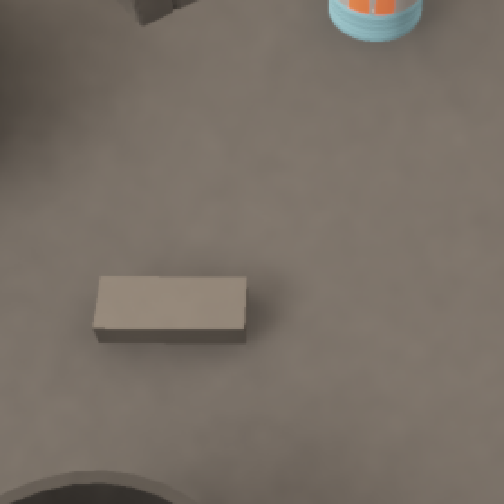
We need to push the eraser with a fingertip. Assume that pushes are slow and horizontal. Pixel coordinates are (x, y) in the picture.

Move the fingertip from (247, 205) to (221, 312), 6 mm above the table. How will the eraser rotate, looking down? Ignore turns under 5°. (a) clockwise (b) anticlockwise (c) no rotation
a
